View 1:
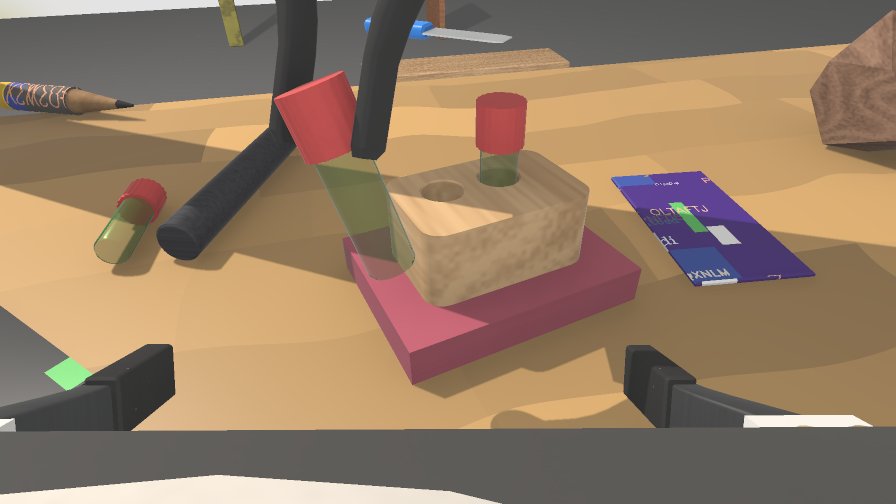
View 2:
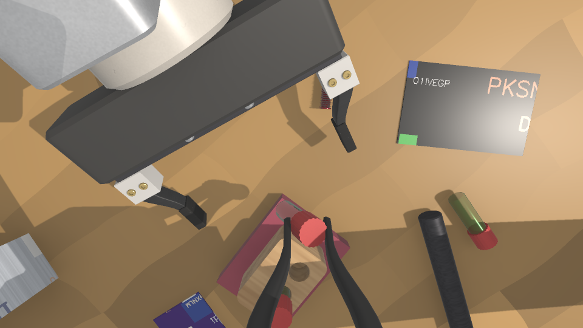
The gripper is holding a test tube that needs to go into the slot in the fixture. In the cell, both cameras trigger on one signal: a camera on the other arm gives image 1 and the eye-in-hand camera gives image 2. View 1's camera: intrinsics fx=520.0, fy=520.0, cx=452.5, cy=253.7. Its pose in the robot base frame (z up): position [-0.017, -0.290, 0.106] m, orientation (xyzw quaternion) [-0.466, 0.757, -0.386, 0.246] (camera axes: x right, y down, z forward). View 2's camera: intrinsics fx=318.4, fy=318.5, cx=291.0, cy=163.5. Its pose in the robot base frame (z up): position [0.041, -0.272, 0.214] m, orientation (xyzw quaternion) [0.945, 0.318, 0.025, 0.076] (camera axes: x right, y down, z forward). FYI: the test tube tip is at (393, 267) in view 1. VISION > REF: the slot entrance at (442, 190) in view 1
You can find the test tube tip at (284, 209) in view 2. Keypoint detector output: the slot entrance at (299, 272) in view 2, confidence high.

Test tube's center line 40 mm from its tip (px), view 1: (310, 89)
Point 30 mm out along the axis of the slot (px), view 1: (439, 84)
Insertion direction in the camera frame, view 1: [0.01, 0.81, 0.58]
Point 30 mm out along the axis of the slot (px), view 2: (300, 301)
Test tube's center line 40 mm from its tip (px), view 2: (312, 232)
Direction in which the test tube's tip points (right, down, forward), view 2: [-0.34, -0.13, 0.93]
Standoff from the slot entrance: 3 mm
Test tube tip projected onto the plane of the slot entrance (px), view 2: (284, 208)
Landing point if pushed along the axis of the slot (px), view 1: (394, 277)

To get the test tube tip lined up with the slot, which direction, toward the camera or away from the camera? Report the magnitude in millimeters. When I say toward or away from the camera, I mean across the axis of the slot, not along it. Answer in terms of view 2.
Away, 40 mm

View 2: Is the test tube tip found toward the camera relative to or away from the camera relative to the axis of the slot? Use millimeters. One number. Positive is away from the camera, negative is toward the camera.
-40

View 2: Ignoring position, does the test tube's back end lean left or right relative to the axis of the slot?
Right

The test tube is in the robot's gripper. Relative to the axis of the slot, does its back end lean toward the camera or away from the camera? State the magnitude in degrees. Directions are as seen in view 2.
Toward, 1.4 degrees

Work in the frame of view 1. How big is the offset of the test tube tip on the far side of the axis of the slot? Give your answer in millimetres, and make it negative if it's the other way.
-39

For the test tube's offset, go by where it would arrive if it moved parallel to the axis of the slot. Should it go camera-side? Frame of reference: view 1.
No.
